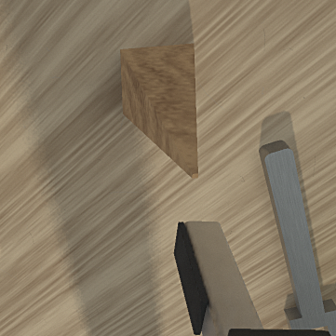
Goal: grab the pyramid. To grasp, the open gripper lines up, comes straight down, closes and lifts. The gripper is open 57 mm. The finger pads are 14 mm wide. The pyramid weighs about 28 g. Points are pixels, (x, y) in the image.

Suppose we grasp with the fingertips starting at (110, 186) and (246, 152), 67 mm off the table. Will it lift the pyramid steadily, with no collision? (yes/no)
no
